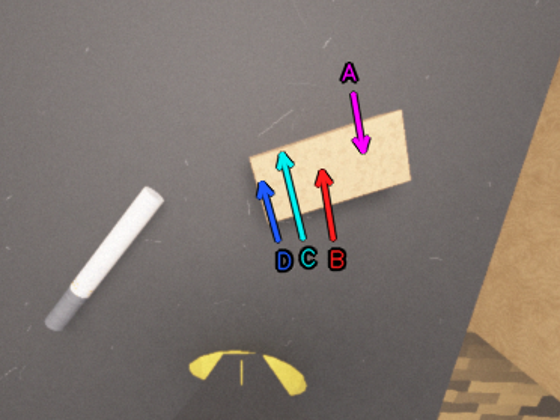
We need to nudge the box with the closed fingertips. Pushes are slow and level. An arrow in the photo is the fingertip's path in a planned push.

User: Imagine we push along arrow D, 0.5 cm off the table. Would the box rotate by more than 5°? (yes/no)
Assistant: yes
